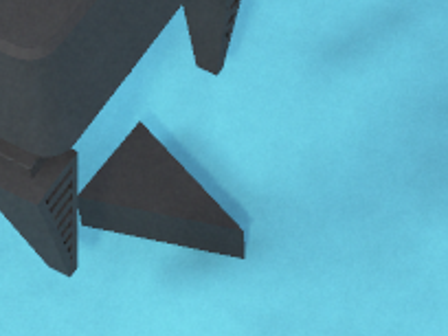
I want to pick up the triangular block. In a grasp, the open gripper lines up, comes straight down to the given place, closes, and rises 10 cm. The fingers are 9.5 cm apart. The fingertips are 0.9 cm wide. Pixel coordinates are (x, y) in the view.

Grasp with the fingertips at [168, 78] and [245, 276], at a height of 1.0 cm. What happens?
It's held firmly, and lifts cleanly.
